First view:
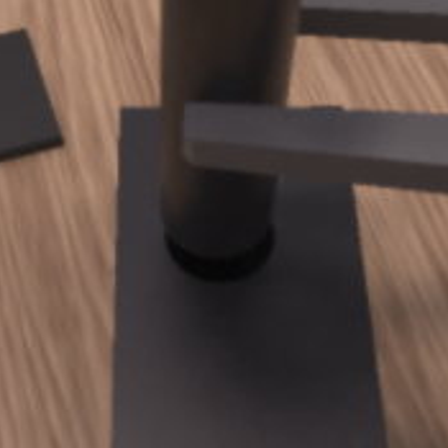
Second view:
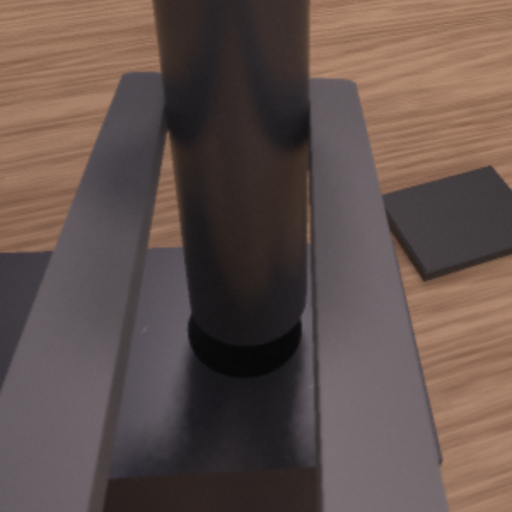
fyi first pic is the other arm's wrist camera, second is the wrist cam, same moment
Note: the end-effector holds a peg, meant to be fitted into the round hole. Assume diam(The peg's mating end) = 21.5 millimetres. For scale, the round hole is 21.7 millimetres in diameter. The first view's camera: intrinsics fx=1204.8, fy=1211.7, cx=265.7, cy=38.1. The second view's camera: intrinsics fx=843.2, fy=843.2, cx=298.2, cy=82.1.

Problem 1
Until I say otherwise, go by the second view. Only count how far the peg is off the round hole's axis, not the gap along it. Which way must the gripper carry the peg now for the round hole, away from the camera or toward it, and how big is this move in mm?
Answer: Toward the camera, 1 mm.
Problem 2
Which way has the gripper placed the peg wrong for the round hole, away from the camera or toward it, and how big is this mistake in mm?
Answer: Away from the camera, 1 mm.
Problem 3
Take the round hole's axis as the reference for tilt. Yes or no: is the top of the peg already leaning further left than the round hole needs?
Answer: yes
